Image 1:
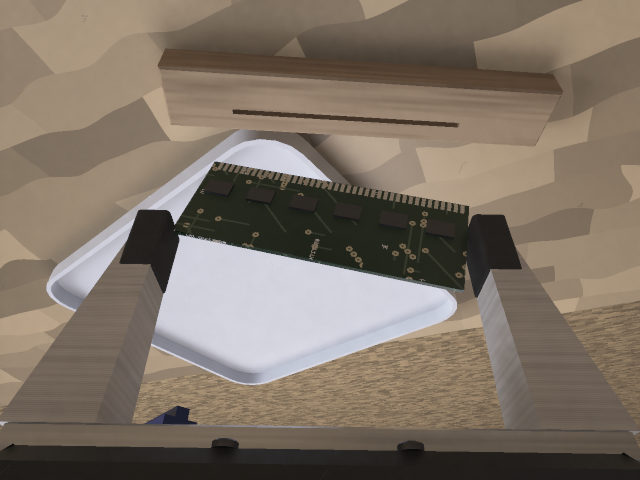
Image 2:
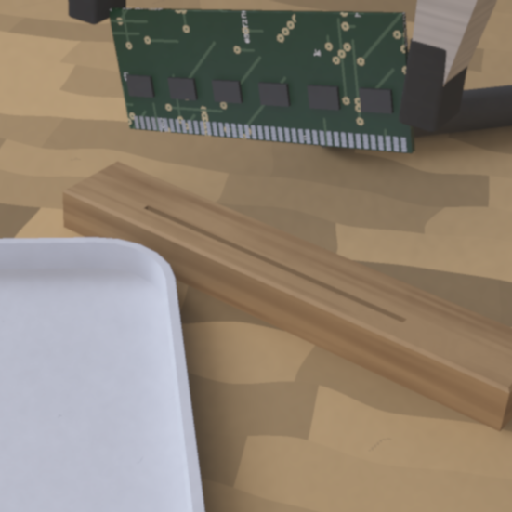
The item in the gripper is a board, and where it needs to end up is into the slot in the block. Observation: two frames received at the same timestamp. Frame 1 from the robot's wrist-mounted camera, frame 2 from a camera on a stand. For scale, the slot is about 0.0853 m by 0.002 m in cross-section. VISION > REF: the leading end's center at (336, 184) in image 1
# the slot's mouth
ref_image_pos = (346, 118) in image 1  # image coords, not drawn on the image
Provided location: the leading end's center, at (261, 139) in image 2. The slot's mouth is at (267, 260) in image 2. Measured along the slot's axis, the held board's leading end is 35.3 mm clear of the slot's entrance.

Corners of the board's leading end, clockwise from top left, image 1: (220, 161), (462, 204), (461, 208), (221, 165)
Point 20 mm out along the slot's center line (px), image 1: (348, 152)
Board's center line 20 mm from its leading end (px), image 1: (321, 227)
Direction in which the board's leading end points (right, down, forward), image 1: [0.25, -0.73, 0.64]
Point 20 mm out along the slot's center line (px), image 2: (272, 196)
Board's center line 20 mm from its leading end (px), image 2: (251, 62)
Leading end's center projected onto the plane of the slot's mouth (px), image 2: (252, 256)
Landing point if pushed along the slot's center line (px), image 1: (335, 120)
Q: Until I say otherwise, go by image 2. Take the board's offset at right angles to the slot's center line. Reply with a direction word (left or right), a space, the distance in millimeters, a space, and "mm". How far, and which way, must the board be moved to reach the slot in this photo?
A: right 4.1 mm
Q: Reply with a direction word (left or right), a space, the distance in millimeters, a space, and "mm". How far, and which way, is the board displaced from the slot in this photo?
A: left 4.1 mm
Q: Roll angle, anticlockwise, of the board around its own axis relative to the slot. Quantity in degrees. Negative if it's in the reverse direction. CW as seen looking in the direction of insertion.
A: 3.2
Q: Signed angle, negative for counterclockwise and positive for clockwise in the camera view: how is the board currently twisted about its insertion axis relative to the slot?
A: -3.2°
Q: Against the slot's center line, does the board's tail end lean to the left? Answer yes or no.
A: Yes
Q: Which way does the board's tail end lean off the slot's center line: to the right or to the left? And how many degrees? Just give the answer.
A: 11.4° left
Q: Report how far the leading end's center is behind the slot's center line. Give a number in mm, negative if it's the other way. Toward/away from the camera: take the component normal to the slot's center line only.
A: 1.4
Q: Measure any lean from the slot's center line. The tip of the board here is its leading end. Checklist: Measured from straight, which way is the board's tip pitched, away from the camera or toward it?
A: The tip is pitched 7.4° toward the camera.
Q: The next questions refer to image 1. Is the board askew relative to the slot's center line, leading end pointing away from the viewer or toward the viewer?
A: Away
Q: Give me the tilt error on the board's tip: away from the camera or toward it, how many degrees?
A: Away from the camera, 1.6°
